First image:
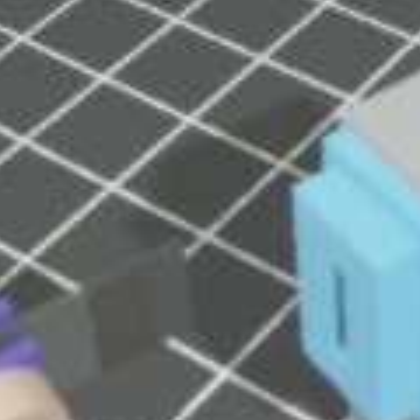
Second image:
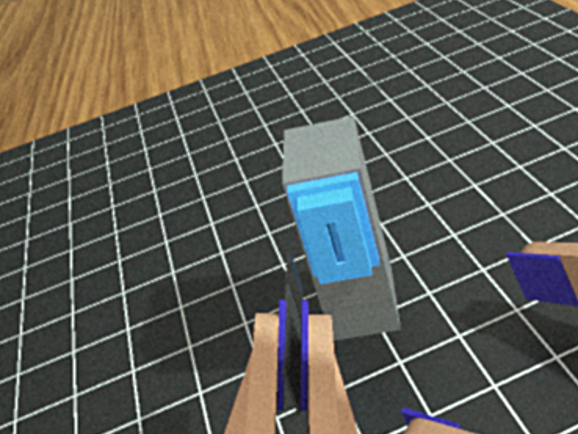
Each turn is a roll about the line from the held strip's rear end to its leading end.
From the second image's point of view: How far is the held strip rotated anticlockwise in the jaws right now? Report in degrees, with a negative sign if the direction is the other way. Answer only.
15
